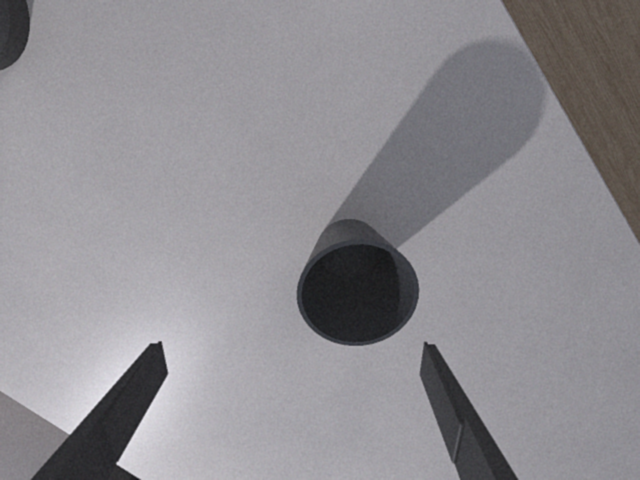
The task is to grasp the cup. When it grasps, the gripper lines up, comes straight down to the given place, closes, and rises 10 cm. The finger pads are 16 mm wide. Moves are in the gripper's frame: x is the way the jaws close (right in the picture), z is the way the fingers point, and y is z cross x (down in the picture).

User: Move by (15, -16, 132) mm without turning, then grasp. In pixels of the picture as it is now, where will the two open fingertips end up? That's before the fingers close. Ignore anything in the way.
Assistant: (261, 213) and (394, 214)

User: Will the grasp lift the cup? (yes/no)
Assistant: no

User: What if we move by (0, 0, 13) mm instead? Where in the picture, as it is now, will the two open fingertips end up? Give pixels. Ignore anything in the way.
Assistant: (178, 336) and (412, 336)

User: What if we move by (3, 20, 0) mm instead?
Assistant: (181, 397) and (422, 397)

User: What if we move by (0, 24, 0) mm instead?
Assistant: (175, 404) and (414, 405)

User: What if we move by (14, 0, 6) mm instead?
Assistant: (208, 346) and (452, 347)

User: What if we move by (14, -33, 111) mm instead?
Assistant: (252, 198) and (400, 198)

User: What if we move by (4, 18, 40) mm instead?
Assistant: (214, 332) and (404, 332)

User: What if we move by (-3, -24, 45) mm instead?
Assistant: (193, 251) and (394, 251)
